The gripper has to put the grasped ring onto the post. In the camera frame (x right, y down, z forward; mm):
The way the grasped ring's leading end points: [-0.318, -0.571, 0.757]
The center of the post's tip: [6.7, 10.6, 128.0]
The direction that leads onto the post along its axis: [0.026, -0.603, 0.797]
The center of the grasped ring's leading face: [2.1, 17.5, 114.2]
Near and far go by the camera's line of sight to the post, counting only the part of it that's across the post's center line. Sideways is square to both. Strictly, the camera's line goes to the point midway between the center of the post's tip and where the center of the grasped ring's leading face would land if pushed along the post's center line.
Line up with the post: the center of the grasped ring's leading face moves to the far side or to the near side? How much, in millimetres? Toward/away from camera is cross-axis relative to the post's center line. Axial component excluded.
3 mm to the far side
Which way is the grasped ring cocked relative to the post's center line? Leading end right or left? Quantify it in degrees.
20 degrees left
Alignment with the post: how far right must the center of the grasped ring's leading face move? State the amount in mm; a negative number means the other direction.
4
